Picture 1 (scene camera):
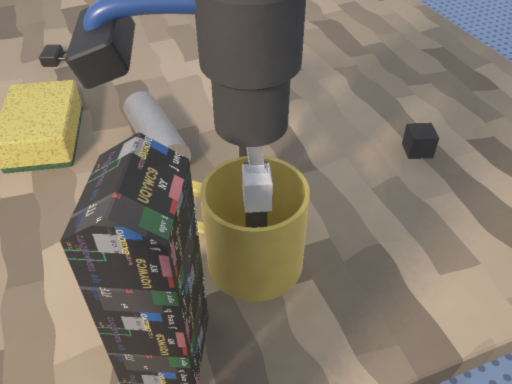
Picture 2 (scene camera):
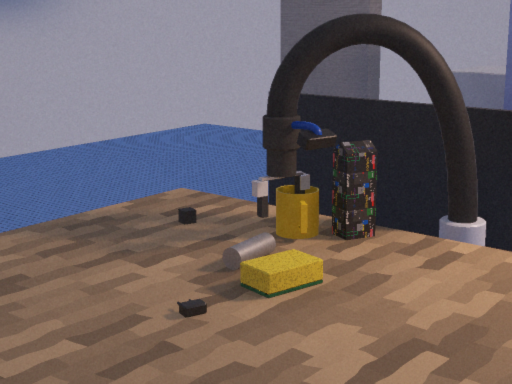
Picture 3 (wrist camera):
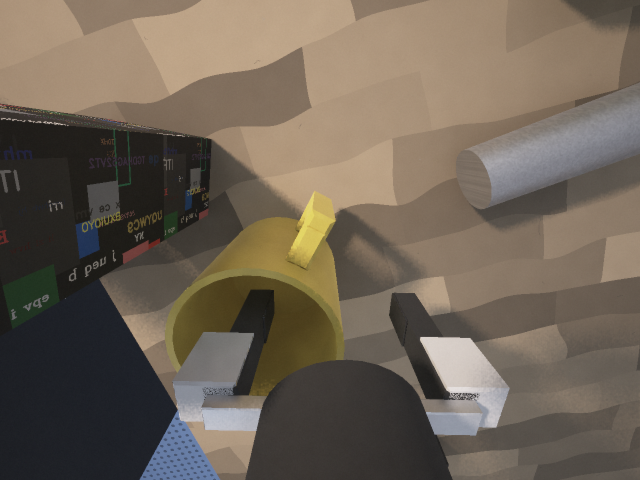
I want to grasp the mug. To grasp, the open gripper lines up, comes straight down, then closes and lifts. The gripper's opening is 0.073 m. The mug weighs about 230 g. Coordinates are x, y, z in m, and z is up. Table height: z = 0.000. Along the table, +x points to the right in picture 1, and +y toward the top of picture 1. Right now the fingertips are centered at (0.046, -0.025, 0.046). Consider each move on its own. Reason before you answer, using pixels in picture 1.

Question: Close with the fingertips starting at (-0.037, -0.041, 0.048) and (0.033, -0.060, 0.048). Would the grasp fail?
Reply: Open fingertips: (155, 206) and (236, 222)
Their height above the table: 0.048 m
Way in: clear.
The fingers overlap it by 0.040 m from their tips.
Width at the pads: 0.031 m
Once gripped, the pads press on it head-on.
Weight: about 230 g
Center of mass: (248, 232), 0.044 m horizontally from the middle of where it's gripped
The pads can hold that.
Answer: No.

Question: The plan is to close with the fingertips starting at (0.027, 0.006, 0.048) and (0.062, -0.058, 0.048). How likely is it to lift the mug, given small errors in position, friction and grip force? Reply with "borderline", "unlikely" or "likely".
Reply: Open fingertips: (231, 169) and (270, 220)
Their height above the table: 0.048 m
Way in: clear.
The fingers overlap it by 0.040 m from their tips.
Width at the pads: 0.009 m
Once gripped, the pads press on it about 5° from head-on.
Weight: about 230 g
Center of mass: (248, 232), 0.038 m horizontally from the middle of where it's gripped
The pads can hold that.
Answer: likely

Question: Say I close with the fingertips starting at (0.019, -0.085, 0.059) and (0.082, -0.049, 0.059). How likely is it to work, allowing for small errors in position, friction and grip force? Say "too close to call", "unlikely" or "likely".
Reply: Open fingertips: (216, 236) and (294, 203)
Their height above the table: 0.059 m
Way in: a finger hits the mug at (213, 213).
Answer: unlikely

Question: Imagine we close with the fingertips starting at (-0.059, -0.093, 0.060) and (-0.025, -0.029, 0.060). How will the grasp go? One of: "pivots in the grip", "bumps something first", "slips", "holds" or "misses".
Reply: Open fingertips: (114, 244) and (168, 186)
Their height above the table: 0.060 m
Way in: clear.
Between the pads: nothing. They close 0.004 m to the side of it.
Answer: misses

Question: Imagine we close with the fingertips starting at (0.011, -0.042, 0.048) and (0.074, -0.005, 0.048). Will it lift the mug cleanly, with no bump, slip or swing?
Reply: Open fingertips: (211, 207) and (282, 178)
Their height above the table: 0.048 m
Way in: a finger hits the mug at (210, 176).
Answer: No.

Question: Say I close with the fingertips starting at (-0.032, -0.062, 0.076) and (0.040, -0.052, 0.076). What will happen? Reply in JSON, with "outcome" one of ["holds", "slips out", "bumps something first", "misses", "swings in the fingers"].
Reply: Open fingertips: (152, 200) and (243, 191)
Their height above the table: 0.076 m
Way in: clear.
The fingers overlap it by 0.012 m from their tips.
Width at the pads: 0.007 m
Once gripped, the pads press on it head-on.
Weight: about 230 g
Center of mass: (248, 232), 0.035 m horizontally from the middle of where it's gripped
The pads can hold that.
Answer: {"outcome": "holds"}

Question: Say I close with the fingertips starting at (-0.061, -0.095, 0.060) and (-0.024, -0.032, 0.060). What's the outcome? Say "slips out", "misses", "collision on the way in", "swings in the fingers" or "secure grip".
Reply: Open fingertips: (111, 245) and (169, 189)
Their height above the table: 0.060 m
Way in: clear.
Between the pads: nothing. They close 0.002 m to the side of it.
Answer: misses
